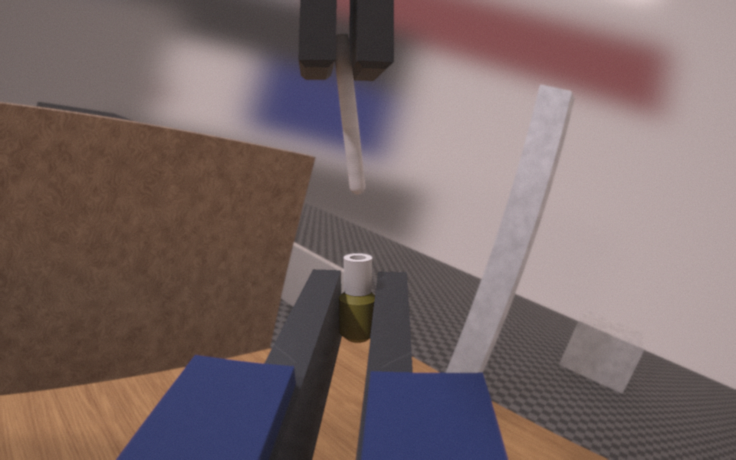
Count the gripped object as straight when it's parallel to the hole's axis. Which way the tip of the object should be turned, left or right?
It should be turned to the left.
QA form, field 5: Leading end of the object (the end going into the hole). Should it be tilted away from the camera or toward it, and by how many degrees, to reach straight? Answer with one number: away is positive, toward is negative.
-3.6°
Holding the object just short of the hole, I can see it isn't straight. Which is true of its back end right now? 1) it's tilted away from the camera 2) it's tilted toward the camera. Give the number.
2
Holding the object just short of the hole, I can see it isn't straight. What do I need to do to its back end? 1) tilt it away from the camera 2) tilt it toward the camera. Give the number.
1
